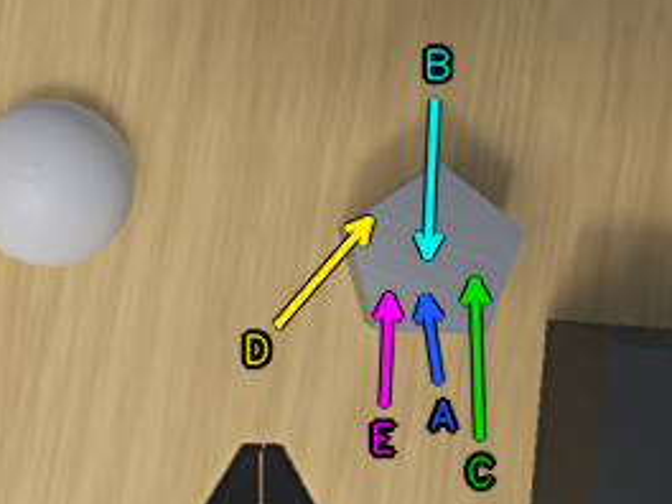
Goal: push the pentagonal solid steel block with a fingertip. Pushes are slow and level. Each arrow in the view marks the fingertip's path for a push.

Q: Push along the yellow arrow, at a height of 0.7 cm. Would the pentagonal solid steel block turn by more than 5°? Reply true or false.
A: true
